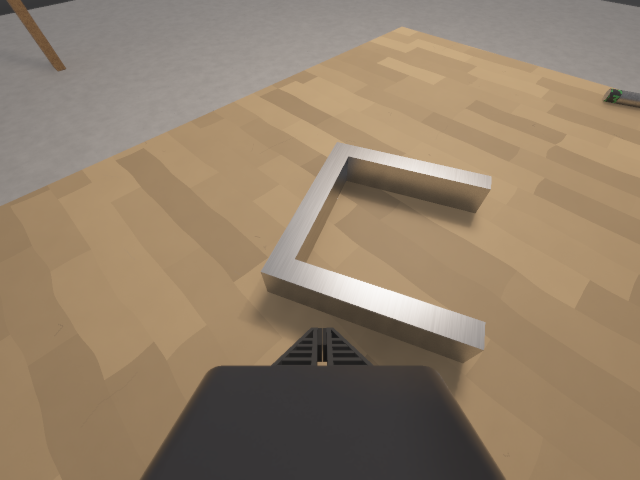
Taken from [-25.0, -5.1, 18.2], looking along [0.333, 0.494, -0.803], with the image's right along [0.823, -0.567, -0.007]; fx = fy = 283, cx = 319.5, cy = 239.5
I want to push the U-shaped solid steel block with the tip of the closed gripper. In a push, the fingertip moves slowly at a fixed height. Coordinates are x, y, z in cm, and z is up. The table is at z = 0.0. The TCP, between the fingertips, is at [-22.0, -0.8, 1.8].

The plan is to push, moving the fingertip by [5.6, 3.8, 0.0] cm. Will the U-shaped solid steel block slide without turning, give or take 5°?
Yes.
